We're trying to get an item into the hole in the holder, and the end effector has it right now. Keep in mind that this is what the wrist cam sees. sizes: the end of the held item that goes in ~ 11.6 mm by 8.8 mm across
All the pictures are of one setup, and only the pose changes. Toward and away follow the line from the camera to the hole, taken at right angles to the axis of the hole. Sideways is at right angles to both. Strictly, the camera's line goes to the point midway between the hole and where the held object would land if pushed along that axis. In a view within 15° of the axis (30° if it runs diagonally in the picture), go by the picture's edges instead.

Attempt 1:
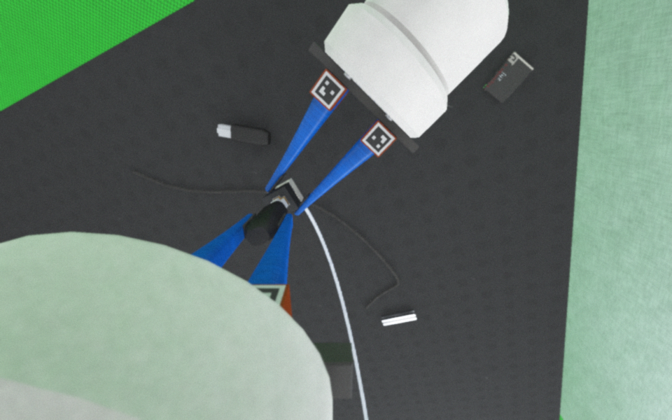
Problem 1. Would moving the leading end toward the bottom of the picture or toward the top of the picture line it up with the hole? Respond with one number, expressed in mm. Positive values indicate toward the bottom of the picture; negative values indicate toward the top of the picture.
-0.1
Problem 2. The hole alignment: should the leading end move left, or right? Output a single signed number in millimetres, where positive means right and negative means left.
-0.1
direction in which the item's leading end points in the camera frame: [-0.01, -0.34, 0.94]

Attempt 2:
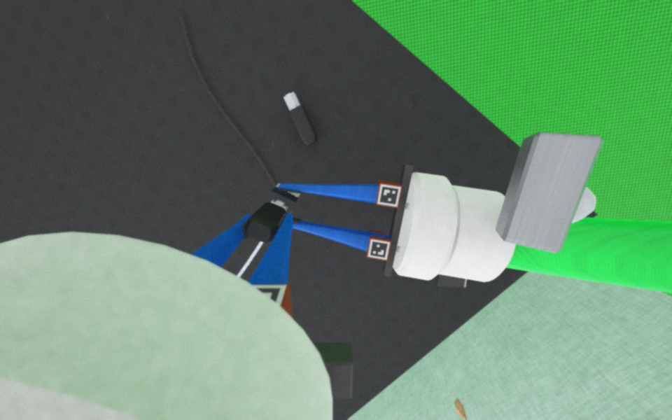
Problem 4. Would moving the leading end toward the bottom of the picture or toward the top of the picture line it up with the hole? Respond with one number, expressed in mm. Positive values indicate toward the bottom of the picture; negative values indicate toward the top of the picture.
1.5
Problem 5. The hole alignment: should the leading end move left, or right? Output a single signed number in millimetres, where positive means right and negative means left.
-0.8
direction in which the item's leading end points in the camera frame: [-0.06, -0.25, 0.97]

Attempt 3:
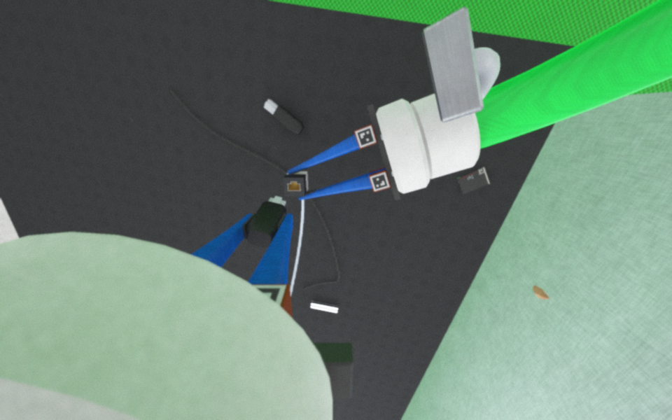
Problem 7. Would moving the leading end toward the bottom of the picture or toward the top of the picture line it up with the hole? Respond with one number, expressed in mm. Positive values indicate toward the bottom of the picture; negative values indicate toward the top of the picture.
5.2
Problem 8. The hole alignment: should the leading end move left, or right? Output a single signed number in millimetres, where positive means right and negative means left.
0.9
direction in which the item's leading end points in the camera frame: [-0.05, -0.39, 0.92]

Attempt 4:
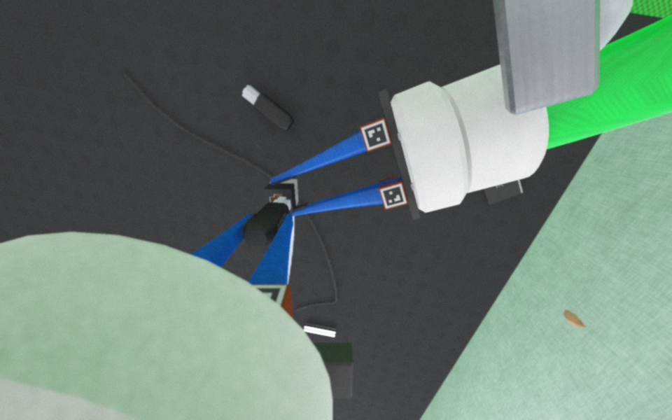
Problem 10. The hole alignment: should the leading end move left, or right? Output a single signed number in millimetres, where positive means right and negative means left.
-3.7
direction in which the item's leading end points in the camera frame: [0.07, -0.38, 0.92]

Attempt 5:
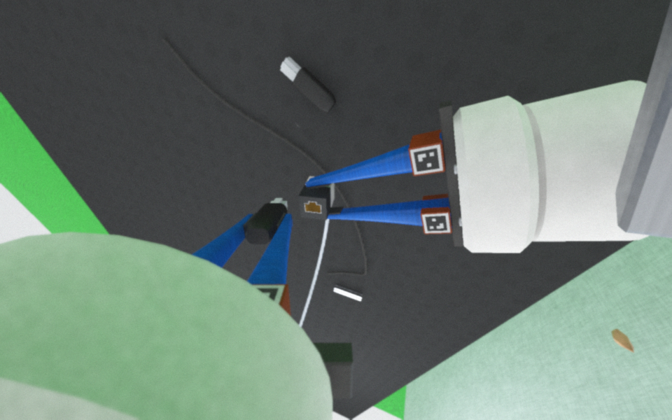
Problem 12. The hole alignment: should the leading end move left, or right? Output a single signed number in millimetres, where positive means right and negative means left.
23.2
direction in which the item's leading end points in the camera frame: [-0.01, -0.34, 0.94]

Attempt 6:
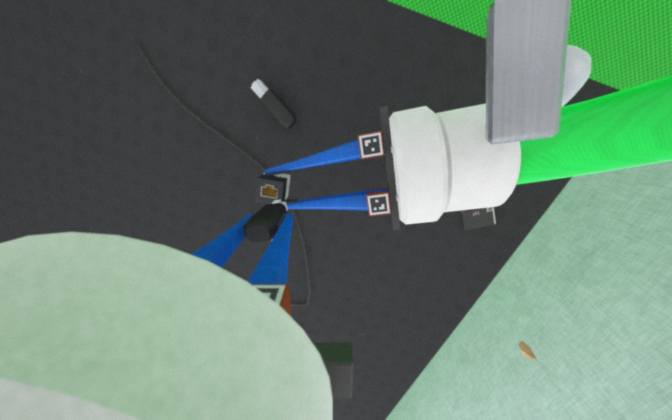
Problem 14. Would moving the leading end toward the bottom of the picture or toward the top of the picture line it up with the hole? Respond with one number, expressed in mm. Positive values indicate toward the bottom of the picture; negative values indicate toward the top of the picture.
-8.4
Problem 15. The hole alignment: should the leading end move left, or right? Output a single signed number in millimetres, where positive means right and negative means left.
-9.7
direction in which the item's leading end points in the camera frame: [-0.02, -0.29, 0.96]

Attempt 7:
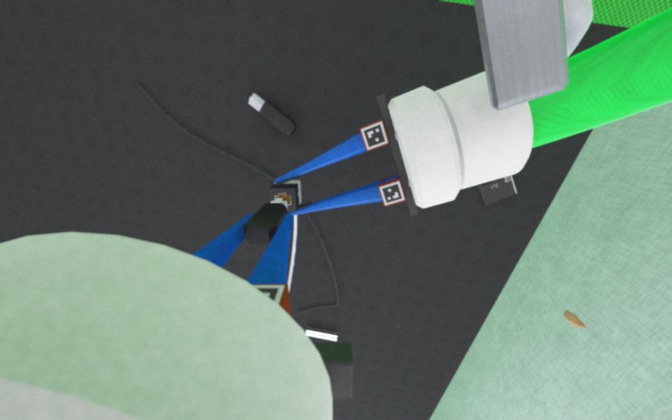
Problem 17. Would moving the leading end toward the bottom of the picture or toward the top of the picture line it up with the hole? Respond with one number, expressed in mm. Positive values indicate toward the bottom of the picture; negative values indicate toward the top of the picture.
0.0
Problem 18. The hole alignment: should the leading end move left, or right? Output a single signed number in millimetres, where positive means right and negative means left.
0.0
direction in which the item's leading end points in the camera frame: [-0.01, -0.34, 0.94]

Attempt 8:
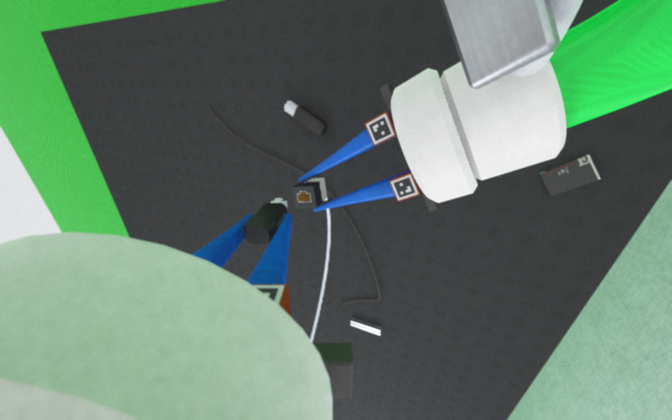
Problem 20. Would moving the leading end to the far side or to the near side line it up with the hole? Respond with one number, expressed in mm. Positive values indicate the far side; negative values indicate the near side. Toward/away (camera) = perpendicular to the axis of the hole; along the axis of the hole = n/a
-2.7
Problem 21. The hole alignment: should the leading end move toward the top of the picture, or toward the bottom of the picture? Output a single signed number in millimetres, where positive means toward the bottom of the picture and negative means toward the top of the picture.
7.2
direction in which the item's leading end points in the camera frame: [-0.01, -0.34, 0.94]
